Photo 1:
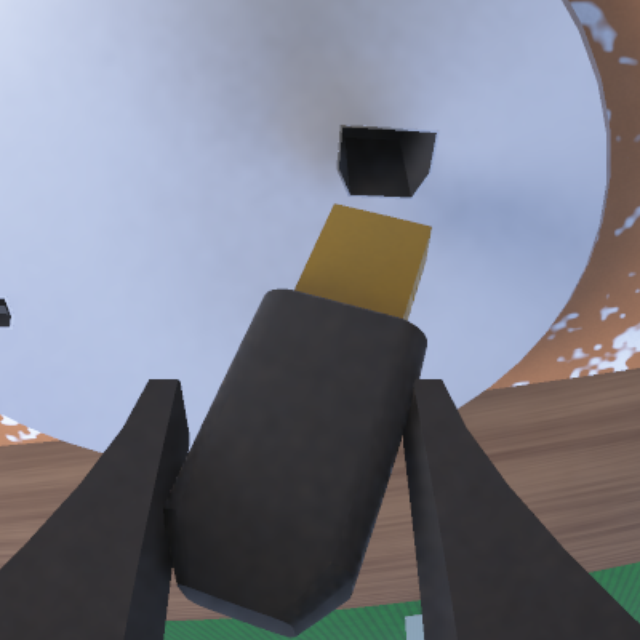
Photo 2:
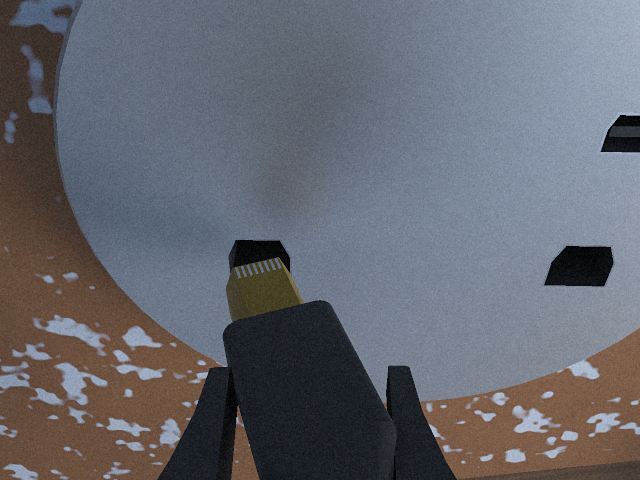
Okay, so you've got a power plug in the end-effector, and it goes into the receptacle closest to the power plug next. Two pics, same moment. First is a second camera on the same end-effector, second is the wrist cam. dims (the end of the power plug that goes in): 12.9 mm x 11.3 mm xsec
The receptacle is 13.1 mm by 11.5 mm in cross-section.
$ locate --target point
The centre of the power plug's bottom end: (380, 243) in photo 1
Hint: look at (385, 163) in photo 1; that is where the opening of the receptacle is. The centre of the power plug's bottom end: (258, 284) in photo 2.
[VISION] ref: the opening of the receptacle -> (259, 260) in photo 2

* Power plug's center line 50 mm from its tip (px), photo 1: (239, 606)
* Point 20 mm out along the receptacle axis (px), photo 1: (400, 255)
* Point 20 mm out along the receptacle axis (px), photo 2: (249, 331)
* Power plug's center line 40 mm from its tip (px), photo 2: (321, 443)
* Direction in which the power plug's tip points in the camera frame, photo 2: [-0.31, -0.53, 0.79]
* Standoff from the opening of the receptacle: 12 mm
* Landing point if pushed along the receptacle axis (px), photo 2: (263, 243)
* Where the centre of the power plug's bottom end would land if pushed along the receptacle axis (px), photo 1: (373, 190)
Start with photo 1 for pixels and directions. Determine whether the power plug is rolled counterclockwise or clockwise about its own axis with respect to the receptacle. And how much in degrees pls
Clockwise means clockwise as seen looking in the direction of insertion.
Counterclockwise, 2 degrees
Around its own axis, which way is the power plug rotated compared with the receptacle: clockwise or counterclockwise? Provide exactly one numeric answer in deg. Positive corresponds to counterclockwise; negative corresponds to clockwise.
+2
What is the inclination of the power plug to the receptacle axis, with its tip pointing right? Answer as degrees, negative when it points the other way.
+20
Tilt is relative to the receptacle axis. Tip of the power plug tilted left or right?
Right
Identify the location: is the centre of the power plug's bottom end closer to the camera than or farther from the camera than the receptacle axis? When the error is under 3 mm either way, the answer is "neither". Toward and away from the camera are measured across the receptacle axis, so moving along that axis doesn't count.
Farther
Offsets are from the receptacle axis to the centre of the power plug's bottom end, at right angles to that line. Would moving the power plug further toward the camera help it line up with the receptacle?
Yes
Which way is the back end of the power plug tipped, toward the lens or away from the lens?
Away from the lens
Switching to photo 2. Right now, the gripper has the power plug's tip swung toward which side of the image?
Left
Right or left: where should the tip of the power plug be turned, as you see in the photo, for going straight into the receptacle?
right
